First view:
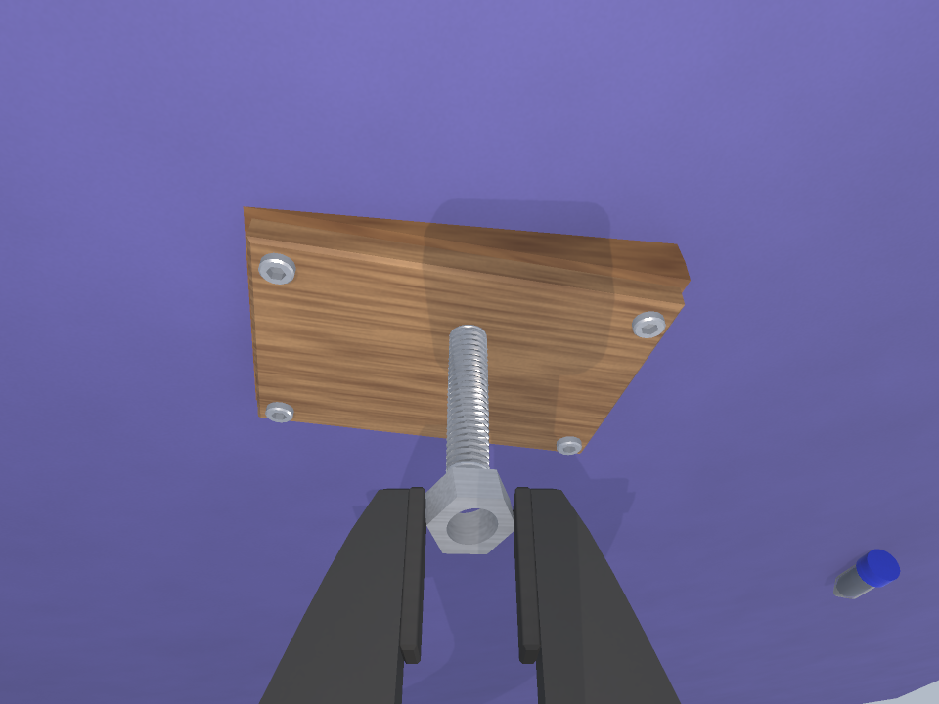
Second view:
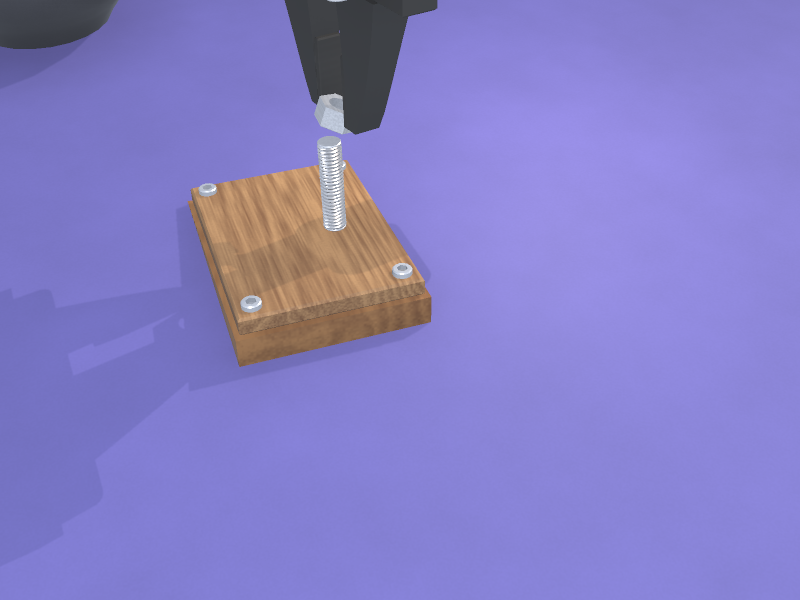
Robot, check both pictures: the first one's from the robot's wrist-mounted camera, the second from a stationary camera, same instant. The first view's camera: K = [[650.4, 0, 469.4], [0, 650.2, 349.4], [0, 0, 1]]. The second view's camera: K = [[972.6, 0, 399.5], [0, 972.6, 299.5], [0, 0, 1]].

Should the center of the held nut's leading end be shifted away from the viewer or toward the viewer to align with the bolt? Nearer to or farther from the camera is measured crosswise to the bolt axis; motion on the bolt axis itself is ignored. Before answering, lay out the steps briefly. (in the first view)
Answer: The first view: leading end at (466,495), bolt at (467,474)
The second view: leading end at (335,123), bolt at (329,141)
Let g be the gap along the axis, d the offset away from the first view's camera, and s the offset to the right in the first view
s ≈ -0.2 mm
In the first view it looks 3.4 mm out along the axis: 0.88 g + 0.47 d = 3.4
In the second view it looks 2.5 mm across the axis (right is positive): -0.9 d + 0.44 s = 2.5
Solving: g = 5.4 mm, d = -2.9 mm
Answer: away

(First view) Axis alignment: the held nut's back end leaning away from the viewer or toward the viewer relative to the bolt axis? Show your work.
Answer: If it were straight, the held nut would be seen about 64° from end-on
It's seen about 46° from end-on
Its back end leans 64 - 46 = 18° toward the viewer, so its leading end points away from the viewer
Answer: toward

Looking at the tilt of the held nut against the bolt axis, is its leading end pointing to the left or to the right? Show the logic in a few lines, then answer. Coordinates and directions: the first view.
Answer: Leading end at (466,495)
10 mm back along its center line: (475,542)
If it were straight, that would be at (466,553)
The difference has a component of 8.6 px to the right
At about 6.4 px/mm, that's 8.6 / 6.4 = 1.3 mm
Its back end leans asin(1.3 / 10) = 7° that way, so its leading end points to the left
Answer: left
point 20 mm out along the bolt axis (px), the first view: (467,589)
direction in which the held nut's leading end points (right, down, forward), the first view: [-0.14, -0.54, 0.83]
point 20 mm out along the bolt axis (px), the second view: (325,82)
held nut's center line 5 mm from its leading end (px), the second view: (340,109)
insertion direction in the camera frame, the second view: [0.02, 0.80, 0.60]
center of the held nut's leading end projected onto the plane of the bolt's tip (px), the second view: (336,138)
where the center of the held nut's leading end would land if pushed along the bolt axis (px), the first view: (466,467)
